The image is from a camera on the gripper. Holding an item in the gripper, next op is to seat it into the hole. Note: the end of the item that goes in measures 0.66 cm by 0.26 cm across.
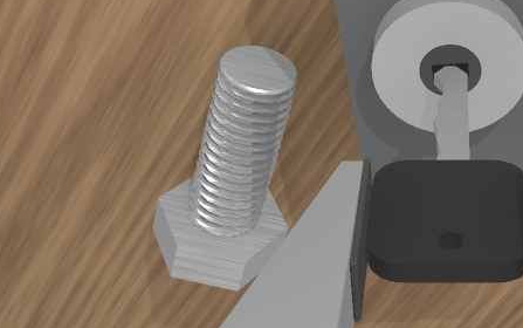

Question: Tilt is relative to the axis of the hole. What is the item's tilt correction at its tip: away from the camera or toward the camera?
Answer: The tip needs 3° toward the camera.

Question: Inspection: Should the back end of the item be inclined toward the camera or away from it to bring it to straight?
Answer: The back end should be inclined 3° away from the camera.

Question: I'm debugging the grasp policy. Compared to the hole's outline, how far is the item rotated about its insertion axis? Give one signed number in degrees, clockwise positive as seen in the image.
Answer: 4°
